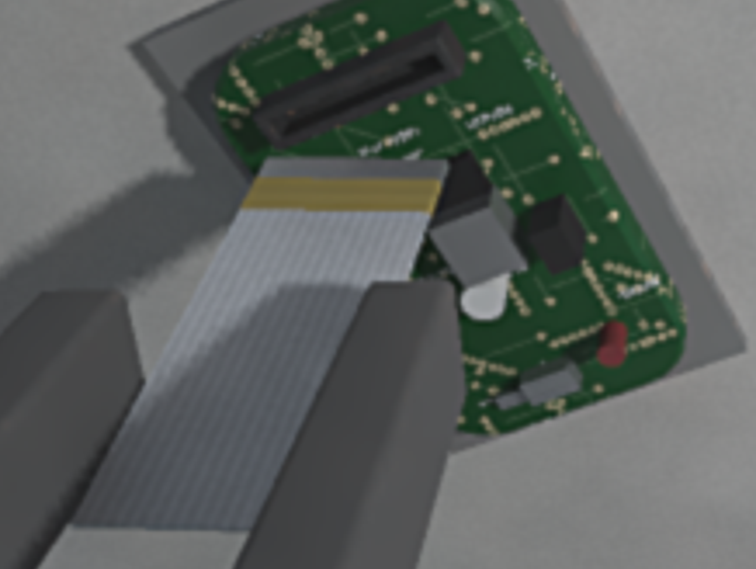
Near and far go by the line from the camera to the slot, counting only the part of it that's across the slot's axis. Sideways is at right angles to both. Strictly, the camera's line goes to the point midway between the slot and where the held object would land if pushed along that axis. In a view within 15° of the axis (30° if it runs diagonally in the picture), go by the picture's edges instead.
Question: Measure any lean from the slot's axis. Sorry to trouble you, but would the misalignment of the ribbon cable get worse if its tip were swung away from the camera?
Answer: No

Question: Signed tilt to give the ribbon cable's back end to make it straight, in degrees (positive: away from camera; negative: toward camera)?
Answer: -4°

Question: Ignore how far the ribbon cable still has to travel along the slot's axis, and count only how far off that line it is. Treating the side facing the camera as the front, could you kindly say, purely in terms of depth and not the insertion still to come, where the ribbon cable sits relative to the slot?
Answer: Behind it

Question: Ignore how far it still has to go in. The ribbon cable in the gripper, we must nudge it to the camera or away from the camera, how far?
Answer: To the camera, 4.5 mm.

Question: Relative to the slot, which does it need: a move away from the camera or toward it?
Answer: toward

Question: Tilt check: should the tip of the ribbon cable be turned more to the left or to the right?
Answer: left

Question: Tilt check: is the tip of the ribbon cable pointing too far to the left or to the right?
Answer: right

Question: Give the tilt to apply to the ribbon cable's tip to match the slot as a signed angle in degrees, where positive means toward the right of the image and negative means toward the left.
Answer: -2°

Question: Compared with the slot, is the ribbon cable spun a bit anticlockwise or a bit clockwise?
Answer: clockwise

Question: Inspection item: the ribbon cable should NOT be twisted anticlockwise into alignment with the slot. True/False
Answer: False

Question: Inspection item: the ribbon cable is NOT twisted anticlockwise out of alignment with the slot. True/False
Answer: True

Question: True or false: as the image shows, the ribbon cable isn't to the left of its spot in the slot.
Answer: True

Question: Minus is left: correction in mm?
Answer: -2.9 mm

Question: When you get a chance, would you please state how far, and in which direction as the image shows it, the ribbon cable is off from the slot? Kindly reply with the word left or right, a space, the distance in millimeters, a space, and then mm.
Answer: right 2.9 mm
